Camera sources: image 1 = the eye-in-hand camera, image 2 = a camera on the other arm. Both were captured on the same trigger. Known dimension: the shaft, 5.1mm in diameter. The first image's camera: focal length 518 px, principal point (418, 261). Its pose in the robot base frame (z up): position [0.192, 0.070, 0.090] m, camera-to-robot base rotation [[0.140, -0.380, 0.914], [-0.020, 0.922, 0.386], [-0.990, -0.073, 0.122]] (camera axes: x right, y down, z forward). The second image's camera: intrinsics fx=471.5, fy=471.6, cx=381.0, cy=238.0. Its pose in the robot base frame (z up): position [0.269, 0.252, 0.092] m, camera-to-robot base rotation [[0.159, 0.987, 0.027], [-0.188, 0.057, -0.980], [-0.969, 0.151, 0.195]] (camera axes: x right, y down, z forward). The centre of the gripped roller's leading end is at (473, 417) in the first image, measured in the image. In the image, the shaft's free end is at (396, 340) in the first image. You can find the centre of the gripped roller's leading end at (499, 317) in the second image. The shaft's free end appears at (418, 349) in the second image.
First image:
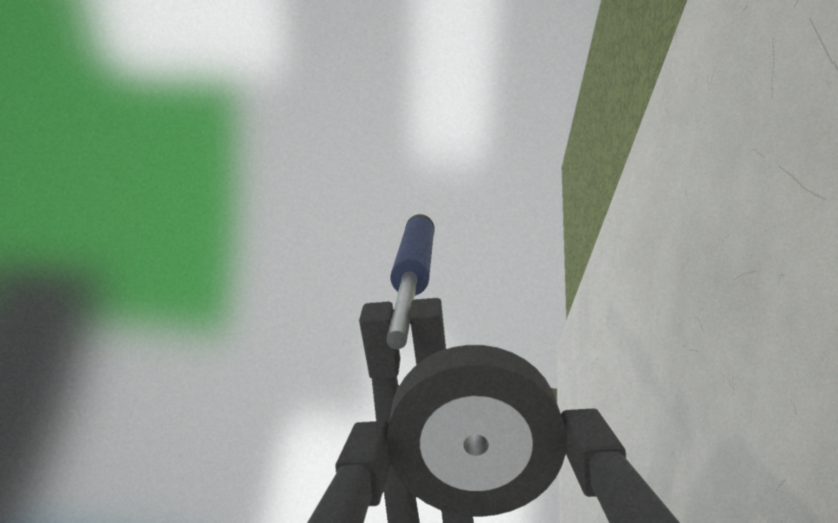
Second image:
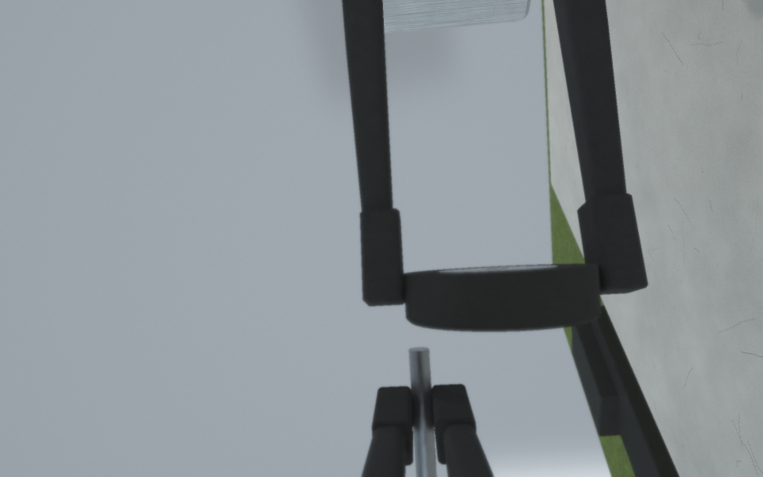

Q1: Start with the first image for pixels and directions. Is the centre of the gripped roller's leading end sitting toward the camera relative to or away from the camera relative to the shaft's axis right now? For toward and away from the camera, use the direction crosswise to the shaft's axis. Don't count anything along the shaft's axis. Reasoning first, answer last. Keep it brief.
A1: The first image: leading end at (473, 417), shaft at (396, 340)
The second image: leading end at (499, 317), shaft at (418, 349)
Let g be the gap along the axis, d the offset away from the first image's camera, and s the offset to the right in the first image
s ≈ 19.4 mm
In the first image it looks 14.2 mm out along the axis: 0.45 g + 0.88 d - 0.15 s = 14.2
In the second image it looks 5.7 mm out along the axis: 0.98 g - 0.19 d - 0.03 s = 5.7
Solving: g = 9.3 mm, d = 14.7 mm
So: away

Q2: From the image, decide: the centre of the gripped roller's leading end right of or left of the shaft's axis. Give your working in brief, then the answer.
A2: Leading end at (473, 417), shaft at (396, 340)
Gap along the axis ≈ 9.2 mm
Pushed straight on, it lands at (471, 396)
Its miss has a component of 77.5 px right
Scale that way ≈ 4.0 px/mm
Offset = 77.5 / 4.0 = 19.4 mm
So: right
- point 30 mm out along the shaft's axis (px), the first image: (382, 409)
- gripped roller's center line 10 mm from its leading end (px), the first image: (475, 444)
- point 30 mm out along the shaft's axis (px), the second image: (411, 228)
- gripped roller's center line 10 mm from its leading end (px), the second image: (496, 269)
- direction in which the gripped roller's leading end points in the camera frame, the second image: [0.05, 1.00, -0.04]
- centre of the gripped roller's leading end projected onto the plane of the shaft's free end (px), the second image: (502, 361)

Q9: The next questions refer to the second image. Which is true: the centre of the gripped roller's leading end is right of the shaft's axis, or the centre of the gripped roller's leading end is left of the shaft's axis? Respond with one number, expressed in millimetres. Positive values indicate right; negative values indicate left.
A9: 18.5
